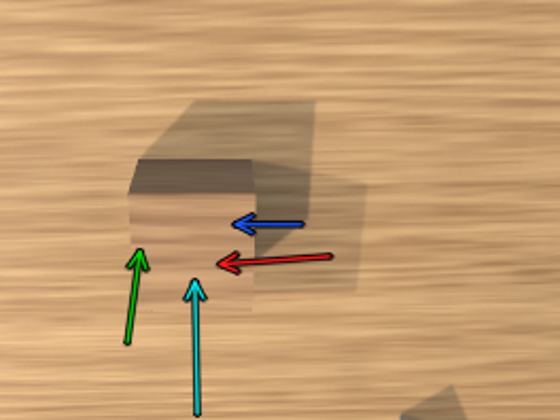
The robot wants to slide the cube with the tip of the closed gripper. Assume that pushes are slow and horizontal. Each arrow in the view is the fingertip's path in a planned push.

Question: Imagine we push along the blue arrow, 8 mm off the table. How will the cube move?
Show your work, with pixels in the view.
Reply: The push goes from [301, 224] to [235, 224].
In the view, it goes mostly left.
The center of mass is at [194, 233]. Projected to the push's height, it's at [195, 222].
The push's line passes through the center of mass.
Pushing left, through the center of mass, slides it with almost no turn.
Answer: It slides along with almost no turn.
